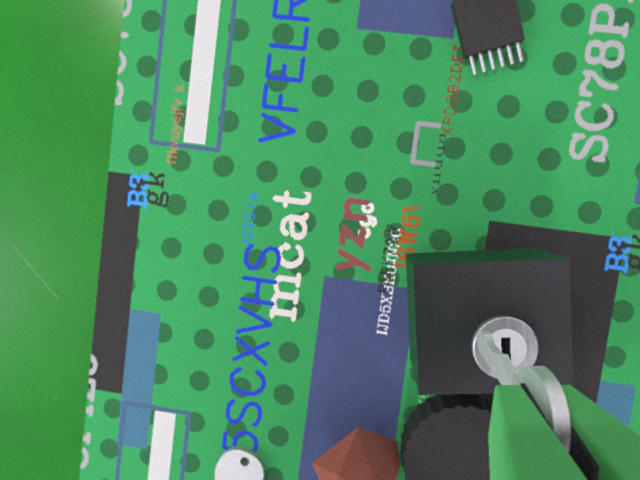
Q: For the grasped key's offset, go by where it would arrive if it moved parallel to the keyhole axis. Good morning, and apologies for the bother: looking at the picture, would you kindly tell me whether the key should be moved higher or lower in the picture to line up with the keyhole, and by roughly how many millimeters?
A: Lower, by 7.6 mm
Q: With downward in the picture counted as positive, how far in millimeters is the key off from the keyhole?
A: -7.6 mm
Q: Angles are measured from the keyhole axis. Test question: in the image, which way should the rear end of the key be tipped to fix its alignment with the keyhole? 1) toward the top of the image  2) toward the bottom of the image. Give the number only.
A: 1
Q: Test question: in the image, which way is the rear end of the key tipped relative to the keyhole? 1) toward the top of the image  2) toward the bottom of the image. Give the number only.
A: 2
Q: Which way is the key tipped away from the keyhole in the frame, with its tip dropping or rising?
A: rising
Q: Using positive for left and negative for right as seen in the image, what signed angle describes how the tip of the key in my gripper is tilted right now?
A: 5°
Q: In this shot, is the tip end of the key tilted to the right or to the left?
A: It's tilted to the left.
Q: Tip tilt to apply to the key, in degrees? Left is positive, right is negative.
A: -5°
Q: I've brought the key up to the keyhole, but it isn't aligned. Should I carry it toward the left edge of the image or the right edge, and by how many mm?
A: The right edge, 10.9 mm
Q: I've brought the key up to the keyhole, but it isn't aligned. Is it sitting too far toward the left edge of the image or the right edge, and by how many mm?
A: The left edge, 10.9 mm
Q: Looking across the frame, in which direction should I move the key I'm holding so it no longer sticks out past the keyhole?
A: To the right.
